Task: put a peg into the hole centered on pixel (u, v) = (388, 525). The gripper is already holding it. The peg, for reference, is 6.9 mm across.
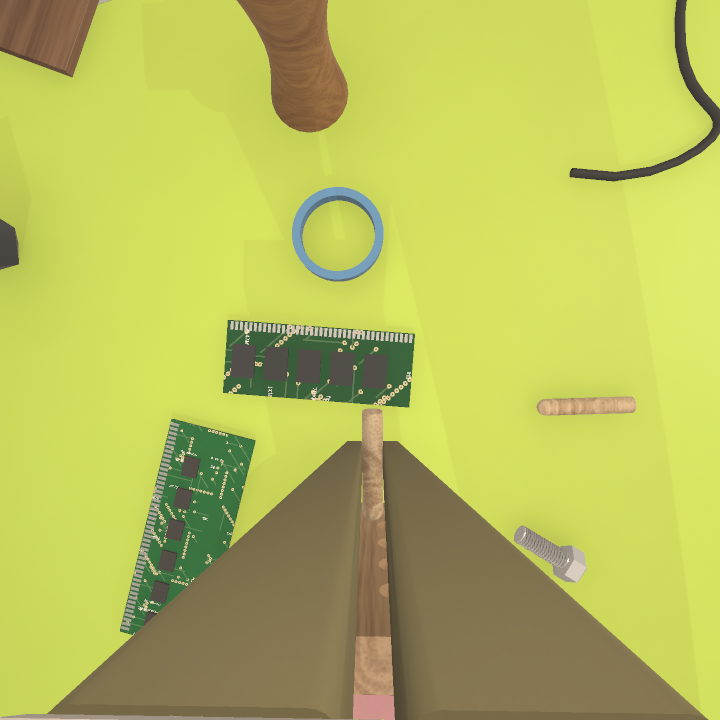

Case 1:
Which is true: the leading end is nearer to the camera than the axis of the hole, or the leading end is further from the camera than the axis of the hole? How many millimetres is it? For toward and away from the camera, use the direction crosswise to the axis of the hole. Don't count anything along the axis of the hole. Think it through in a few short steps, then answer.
Leading end at (372, 519), hole at (388, 525)
Gap along the axis ≈ 3.6 mm
Pushed straight in, it lands at (372, 529)
Its miss has a component of 3.9 px nearer to the camera
Scale that way ≈ 1.14 px/mm
Offset = 3.9 / 1.14 = 3.4 mm
=> nearer, 3.4 mm

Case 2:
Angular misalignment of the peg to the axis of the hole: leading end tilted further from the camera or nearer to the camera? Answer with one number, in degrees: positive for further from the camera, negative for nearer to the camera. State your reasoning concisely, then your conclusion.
If it were straight, the peg would be seen about 69° from end-on
It's seen about 60° from end-on
Its rear end leans 69 - 60 = 9° nearer to the camera, so its leading end points further from the camera
=> 9

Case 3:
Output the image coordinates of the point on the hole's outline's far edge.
(387, 521)

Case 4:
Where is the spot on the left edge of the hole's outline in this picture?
(377, 525)

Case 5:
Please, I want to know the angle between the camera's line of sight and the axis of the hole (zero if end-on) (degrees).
68 degrees

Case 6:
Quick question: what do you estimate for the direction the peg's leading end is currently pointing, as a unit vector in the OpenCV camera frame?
[0.01, 0.99, 0.17]

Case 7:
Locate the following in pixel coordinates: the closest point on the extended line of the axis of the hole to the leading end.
(388, 515)

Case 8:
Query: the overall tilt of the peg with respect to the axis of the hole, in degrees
9 degrees
